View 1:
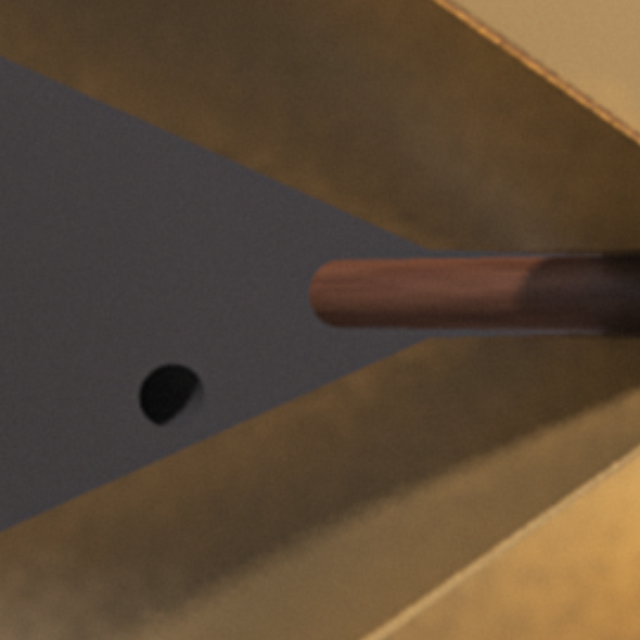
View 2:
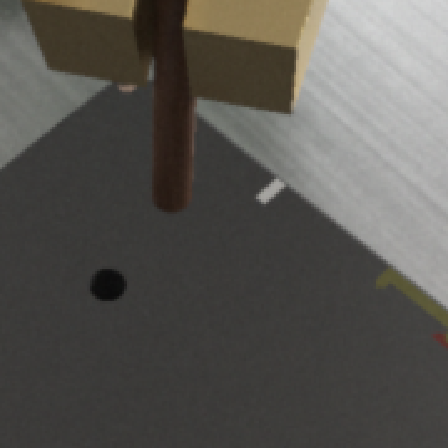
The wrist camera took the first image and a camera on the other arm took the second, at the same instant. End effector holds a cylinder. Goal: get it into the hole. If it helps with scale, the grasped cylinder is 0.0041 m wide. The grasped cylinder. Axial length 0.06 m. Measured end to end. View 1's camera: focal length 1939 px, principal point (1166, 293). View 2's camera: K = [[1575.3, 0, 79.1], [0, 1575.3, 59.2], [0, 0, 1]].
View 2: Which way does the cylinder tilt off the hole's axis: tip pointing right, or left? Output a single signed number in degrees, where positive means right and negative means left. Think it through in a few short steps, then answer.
Tip at (171, 195)
30 mm back along its center line: (176, 26)
If it were straight, that would be at (181, 9)
The difference has a component of 4.8 px left
At about 11.34 px/mm, that's 4.8 / 11.34 = 0.4 mm
Its tail end leans asin(0.4 / 30) = 1° that way, so its tip points right
Answer: 1
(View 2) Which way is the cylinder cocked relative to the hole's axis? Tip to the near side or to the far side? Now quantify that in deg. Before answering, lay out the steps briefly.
If it were straight, the cylinder would be seen about 33° from end-on
It's seen about 30° from end-on
Its tail end leans 33 - 30 = 3° to the near side, so its tip points to the far side
Answer: Far side, 3°
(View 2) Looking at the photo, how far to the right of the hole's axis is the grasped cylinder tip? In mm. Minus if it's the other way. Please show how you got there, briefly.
Tip at (171, 195), hole at (107, 284)
Gap along the axis ≈ 21.6 mm
Pushed straight in, it lands at (165, 298)
Its miss has a component of 58.7 px right
Scale that way ≈ 8.72 px/mm
Offset = 58.7 / 8.72 = 6.7 mm
Answer: 6.7
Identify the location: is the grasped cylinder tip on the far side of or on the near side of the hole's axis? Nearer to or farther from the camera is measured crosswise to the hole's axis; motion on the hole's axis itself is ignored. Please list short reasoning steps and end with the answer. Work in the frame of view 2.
View 2: tip at (171, 195), hole at (107, 284)
View 1: tip at (340, 293), hole at (172, 395)
Let g be the gap along the axis, d the offset away from view 2's camera, and s the offset to the right in view 2
s ≈ 6.7 mm
In view 2 it looks 9.2 mm out along the axis: 0.5 g + 0.87 d - 0.03 s = 9.2
In view 1 it looks 8.5 mm out along the axis: 0.42 g - 0.86 d - 0.28 s = 8.5
Solving: g = 21.5 mm, d = -1.6 mm
Answer: Near side
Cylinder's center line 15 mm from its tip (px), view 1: (494, 293)
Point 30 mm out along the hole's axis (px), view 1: (412, 412)
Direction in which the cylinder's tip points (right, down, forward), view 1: [-0.82, 0.00, 0.57]
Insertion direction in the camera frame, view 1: [-0.79, 0.00, 0.62]
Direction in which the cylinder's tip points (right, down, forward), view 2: [0.03, 0.57, 0.82]
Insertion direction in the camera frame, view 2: [0.02, 0.62, 0.79]
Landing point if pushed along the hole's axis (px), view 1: (175, 294)
